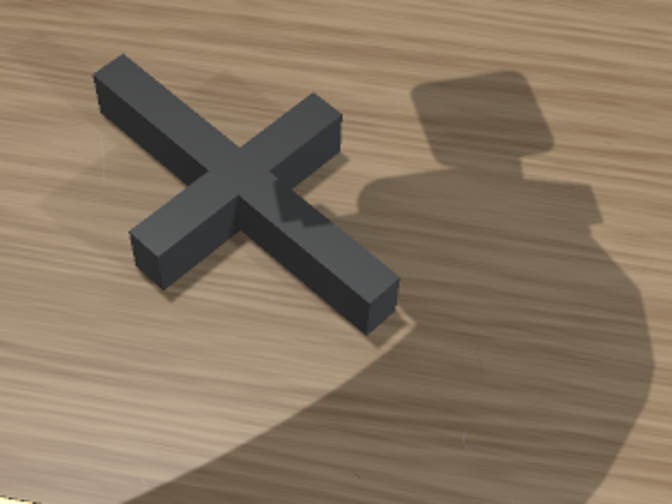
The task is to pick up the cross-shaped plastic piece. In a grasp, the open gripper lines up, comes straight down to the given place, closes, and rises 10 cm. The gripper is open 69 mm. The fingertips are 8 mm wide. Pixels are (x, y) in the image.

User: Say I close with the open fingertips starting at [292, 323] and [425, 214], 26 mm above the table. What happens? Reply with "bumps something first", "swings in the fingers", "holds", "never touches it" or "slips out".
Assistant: never touches it
